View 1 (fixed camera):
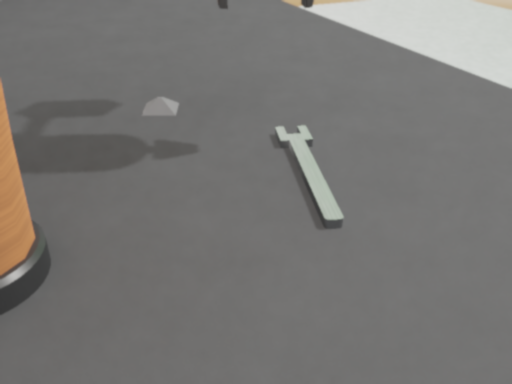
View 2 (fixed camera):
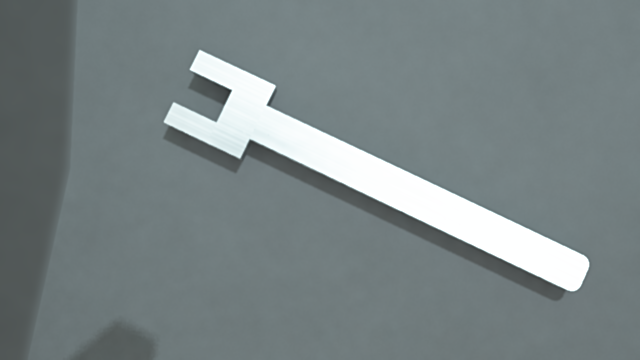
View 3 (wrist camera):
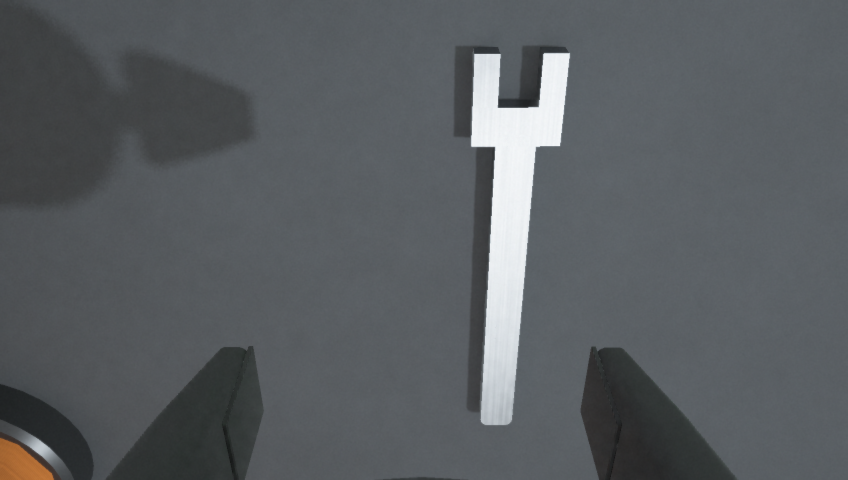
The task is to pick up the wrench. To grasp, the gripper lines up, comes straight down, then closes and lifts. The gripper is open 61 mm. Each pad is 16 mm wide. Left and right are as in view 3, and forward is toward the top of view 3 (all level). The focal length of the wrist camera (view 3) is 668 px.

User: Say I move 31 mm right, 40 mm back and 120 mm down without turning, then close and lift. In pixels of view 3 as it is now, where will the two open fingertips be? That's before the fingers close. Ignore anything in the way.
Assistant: [423, 236] and [587, 236]

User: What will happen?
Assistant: It's held firmly, and lifts cleanly.

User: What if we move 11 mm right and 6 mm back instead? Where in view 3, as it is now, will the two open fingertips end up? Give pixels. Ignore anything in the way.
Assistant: [319, 402] and [638, 402]

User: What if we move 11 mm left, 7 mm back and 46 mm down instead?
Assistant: [258, 273] and [501, 273]

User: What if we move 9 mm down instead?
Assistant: [268, 347] and [575, 348]

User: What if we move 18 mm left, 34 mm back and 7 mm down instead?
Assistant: [203, 470] and [478, 470]

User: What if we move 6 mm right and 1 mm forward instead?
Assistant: [292, 374] and [620, 374]

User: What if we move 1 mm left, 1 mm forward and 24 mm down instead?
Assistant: [278, 299] and [559, 299]

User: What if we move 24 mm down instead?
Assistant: [282, 302] and [562, 302]

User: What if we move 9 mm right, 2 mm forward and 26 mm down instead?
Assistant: [322, 289] and [601, 289]
